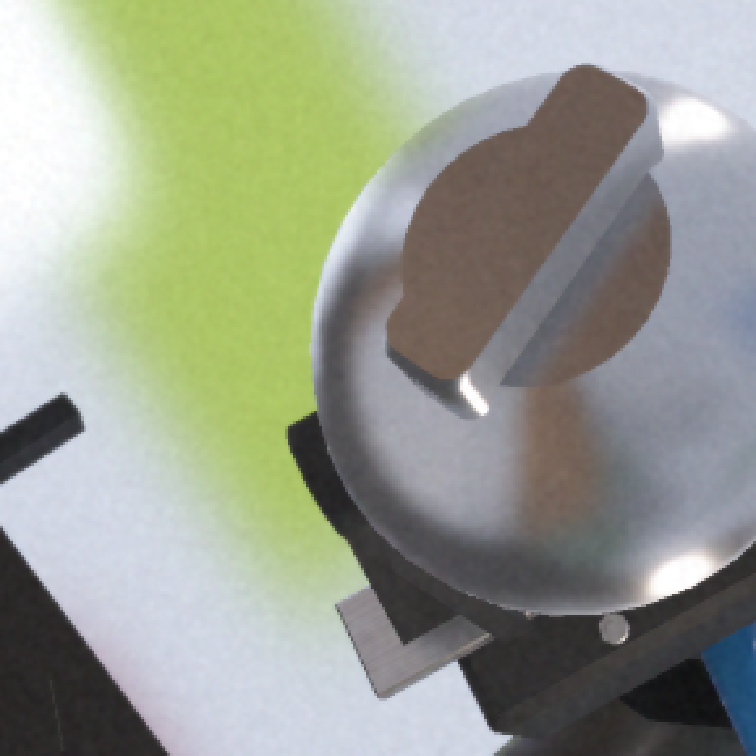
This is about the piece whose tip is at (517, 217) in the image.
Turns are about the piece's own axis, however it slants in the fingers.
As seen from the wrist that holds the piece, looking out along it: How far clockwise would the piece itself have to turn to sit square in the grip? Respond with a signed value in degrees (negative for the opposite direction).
-27
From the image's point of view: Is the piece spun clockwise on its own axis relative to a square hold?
no
